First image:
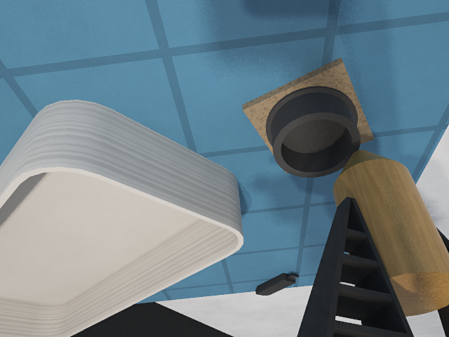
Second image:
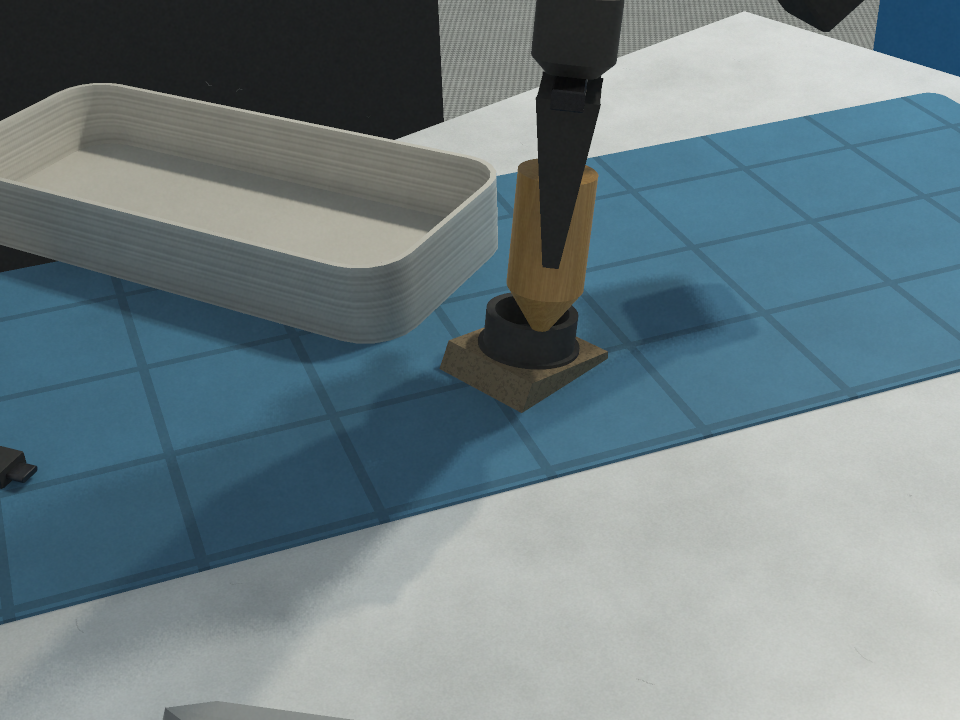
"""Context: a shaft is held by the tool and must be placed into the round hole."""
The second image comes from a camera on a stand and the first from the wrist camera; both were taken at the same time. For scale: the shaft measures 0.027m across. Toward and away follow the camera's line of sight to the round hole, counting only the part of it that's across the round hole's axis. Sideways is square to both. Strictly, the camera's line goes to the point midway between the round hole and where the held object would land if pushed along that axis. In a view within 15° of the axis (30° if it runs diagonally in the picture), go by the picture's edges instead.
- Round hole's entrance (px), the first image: [316, 147]
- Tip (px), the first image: [359, 155]
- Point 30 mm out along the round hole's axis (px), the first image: [330, 207]
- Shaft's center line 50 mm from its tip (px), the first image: [401, 270]
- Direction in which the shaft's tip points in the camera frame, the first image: [0.01, -0.70, 0.71]
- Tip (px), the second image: [540, 327]
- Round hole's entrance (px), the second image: [532, 310]
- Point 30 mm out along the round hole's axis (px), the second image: [540, 234]
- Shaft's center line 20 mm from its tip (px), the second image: [546, 275]
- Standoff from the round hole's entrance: 2 mm
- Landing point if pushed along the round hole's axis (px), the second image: [539, 331]
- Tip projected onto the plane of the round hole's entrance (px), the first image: [358, 153]

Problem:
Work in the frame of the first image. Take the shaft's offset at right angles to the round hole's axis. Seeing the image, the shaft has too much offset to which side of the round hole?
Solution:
The right

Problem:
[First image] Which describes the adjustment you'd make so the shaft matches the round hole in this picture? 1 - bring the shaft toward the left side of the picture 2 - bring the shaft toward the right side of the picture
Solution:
1

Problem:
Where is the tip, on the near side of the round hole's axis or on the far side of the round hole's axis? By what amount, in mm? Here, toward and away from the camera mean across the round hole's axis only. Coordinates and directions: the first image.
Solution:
Far side, 9 mm

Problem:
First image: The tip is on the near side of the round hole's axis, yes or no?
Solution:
No

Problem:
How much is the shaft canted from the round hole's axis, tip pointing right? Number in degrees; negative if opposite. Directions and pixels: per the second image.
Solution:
0
